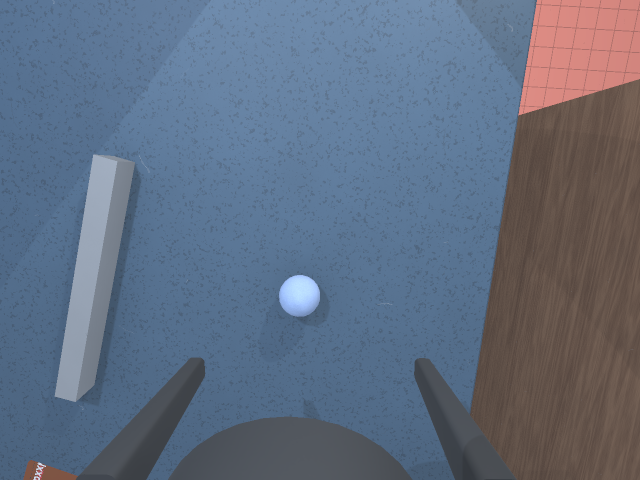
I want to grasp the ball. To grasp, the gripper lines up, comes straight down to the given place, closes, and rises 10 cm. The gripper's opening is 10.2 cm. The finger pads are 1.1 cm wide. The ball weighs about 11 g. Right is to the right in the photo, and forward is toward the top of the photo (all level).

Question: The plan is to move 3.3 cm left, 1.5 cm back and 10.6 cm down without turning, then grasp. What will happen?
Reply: It slips out as the fingers close.
